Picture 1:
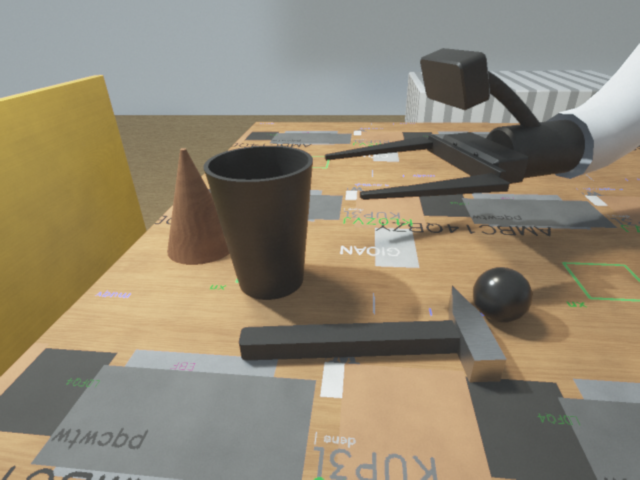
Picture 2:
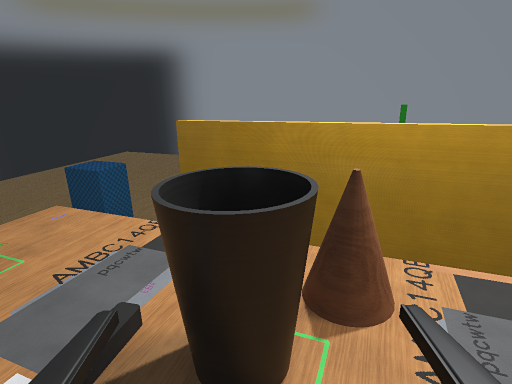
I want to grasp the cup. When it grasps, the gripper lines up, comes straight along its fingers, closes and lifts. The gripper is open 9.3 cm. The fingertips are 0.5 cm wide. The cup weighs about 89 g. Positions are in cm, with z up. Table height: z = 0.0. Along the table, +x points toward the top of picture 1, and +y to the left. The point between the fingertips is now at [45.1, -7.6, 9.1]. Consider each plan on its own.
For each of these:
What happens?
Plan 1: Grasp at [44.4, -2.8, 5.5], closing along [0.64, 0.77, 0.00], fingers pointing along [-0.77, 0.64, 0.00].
A finger catches its edge, and pushes it aside.
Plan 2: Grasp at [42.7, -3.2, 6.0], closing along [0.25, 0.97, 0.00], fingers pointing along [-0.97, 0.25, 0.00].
A finger hits the cup on the way in.
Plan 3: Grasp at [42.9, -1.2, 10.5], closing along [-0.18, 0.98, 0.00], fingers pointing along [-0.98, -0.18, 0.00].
It's held firmly, and lifts cleanly.
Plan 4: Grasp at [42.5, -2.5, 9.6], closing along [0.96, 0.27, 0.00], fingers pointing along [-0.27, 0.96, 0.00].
It's held firmly, and lifts cleanly.
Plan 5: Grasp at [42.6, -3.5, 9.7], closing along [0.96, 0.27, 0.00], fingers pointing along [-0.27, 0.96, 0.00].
It slips out as the fingers close.
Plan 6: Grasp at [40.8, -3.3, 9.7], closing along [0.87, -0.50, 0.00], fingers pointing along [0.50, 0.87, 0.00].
It slips out as the fingers close.
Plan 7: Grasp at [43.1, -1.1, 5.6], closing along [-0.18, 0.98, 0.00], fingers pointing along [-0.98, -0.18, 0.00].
A finger hits the cone on the way in.
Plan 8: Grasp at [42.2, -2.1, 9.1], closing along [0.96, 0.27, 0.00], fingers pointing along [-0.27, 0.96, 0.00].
It's held firmly, and lifts cleanly.
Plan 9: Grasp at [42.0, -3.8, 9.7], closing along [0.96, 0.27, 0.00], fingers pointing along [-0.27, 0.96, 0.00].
It slips out as the fingers close.
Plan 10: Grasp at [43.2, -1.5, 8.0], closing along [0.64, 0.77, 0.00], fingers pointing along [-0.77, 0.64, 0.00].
It's held firmly, and lifts cleanly.
